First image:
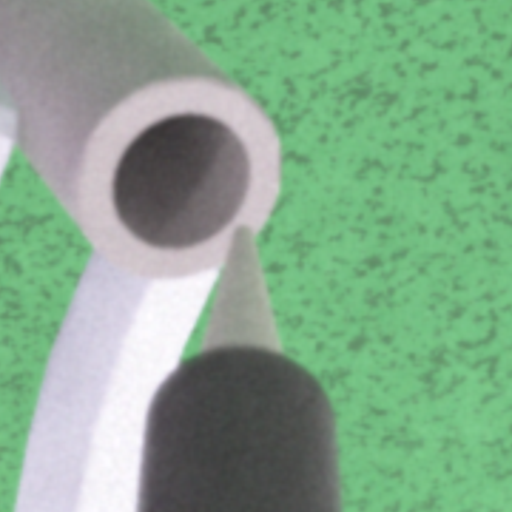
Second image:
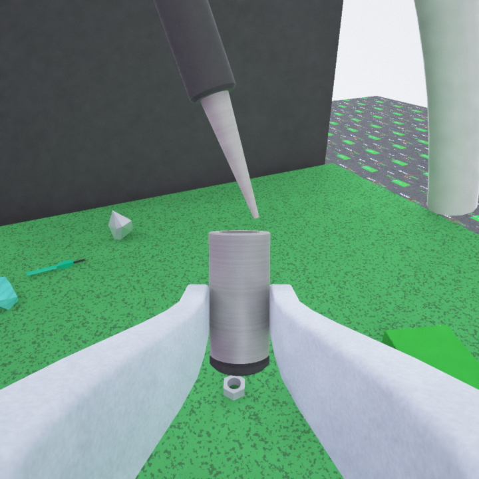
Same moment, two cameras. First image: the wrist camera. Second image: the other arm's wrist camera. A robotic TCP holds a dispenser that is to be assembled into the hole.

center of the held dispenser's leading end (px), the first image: (243,233)
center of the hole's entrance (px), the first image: (181,182)
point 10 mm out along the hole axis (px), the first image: (221,225)
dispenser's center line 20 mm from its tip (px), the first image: (241,329)
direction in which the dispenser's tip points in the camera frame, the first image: [0.00, -0.42, 0.91]
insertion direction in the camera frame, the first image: [-0.35, -0.42, 0.84]
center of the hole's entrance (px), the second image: (239,231)
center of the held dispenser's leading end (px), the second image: (256,217)
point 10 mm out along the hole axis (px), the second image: (239,199)
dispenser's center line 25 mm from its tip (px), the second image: (228,136)
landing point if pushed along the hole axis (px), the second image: (256,232)
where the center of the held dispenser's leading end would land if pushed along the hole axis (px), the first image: (225,214)
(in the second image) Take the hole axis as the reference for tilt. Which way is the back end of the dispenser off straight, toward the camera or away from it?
Toward the camera, by 8°.
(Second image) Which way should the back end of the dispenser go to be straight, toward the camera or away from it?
Away from the camera, by 8°.
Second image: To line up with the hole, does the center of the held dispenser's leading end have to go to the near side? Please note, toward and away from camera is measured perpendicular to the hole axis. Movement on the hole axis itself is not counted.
no
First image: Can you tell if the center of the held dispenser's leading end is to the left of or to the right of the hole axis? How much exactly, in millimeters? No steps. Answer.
4.0 mm right
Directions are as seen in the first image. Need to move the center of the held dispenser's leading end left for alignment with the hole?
yes
